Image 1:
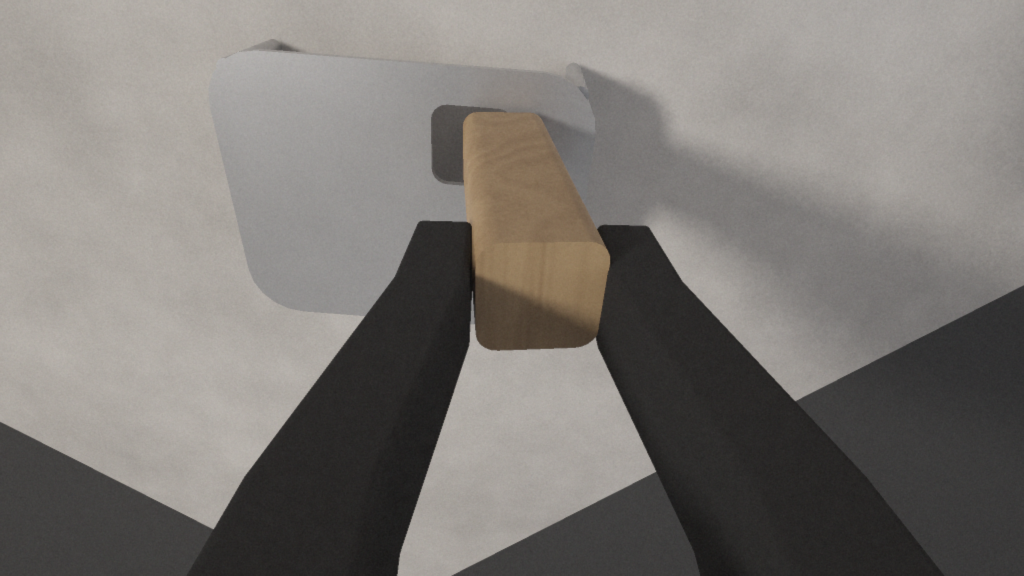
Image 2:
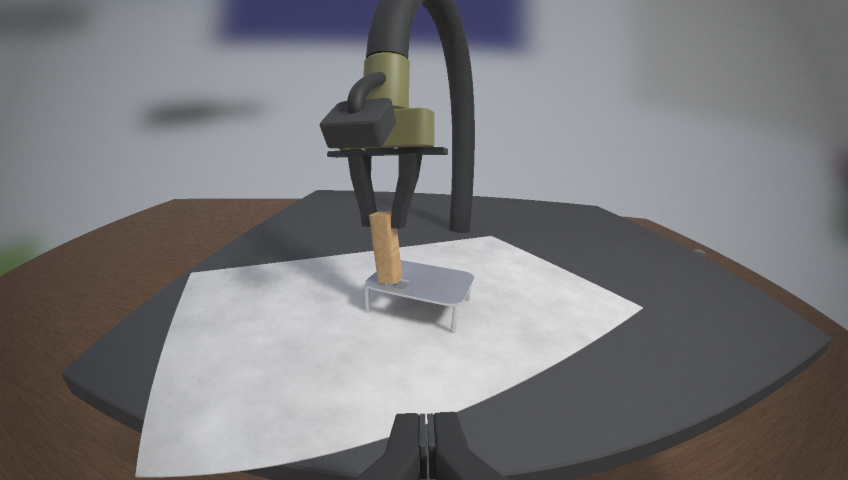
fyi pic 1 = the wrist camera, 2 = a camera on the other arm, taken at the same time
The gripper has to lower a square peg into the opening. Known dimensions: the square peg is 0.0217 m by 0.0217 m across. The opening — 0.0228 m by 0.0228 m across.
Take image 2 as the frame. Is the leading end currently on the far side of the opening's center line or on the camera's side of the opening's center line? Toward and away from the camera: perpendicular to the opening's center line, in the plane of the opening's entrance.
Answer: Far side
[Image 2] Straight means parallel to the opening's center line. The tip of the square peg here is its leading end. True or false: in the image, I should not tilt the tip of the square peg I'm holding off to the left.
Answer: False
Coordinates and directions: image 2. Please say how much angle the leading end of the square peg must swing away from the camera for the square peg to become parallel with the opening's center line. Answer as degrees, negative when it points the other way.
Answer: 3.5
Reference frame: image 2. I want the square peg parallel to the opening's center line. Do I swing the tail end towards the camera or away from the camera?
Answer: Towards
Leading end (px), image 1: (502, 152)
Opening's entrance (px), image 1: (471, 148)
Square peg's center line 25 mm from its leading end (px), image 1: (512, 188)
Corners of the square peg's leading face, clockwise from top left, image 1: (462, 111), (544, 112), (538, 188), (463, 189)
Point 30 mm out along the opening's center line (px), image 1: (458, 190)
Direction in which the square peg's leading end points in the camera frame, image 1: [-0.10, -0.56, 0.82]
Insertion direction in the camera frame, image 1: [0.04, -0.55, 0.84]
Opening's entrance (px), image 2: (398, 283)
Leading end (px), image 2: (390, 279)
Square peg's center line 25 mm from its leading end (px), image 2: (387, 256)
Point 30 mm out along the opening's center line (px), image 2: (398, 256)
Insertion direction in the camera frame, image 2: [-0.05, 0.95, 0.31]
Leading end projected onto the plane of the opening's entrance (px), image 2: (390, 281)
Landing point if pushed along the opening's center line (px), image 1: (503, 148)
